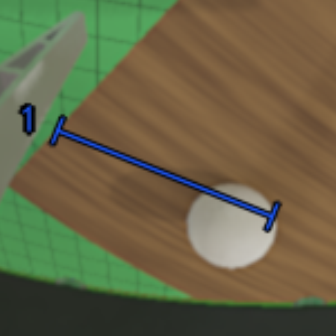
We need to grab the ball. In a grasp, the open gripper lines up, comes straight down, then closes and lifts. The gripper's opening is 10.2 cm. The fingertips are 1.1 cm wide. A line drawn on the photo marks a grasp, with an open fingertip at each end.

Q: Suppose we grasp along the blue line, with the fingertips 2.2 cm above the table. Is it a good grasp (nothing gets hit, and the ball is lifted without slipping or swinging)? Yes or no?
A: No
